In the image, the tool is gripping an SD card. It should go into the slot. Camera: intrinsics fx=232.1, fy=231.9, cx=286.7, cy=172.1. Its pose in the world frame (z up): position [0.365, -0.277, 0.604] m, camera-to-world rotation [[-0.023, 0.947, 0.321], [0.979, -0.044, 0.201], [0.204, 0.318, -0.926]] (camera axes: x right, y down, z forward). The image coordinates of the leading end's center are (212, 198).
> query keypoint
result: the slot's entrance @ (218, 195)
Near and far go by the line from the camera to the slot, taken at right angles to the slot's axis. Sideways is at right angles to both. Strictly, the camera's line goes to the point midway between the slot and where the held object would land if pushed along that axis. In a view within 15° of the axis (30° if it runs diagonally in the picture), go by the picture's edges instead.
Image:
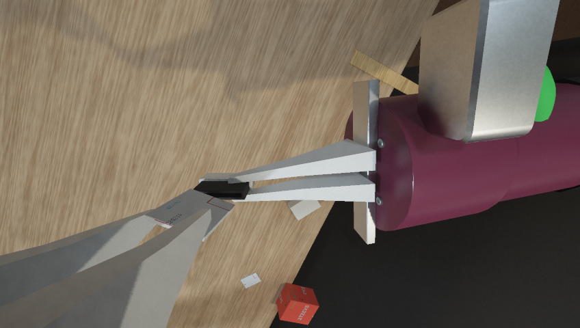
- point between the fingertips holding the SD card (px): (182, 213)
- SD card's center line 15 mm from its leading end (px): (197, 210)
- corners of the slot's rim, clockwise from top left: (194, 193), (241, 192), (241, 197), (194, 197)
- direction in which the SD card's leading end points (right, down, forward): [0.13, -0.24, 0.96]
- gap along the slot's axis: 3 mm
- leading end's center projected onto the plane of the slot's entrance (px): (214, 195)
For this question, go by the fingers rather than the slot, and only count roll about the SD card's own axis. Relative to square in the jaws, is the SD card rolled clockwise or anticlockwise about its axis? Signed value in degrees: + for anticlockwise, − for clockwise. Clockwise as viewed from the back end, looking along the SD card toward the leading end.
-18.9
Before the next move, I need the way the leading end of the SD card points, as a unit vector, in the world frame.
[0.07, 0.34, -0.94]
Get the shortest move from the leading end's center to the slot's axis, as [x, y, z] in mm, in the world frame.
[-0.2, 1.8, 0.4]
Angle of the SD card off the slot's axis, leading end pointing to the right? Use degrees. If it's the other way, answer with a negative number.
7.7
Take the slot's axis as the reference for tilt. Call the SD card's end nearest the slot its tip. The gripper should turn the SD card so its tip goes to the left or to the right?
So the tip goes to the left.
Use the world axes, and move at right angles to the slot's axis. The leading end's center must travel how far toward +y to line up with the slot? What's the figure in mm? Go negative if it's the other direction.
2
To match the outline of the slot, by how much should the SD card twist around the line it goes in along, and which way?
Anticlockwise, 18.7°.
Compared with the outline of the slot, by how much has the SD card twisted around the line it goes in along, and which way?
Clockwise, 18.7°.
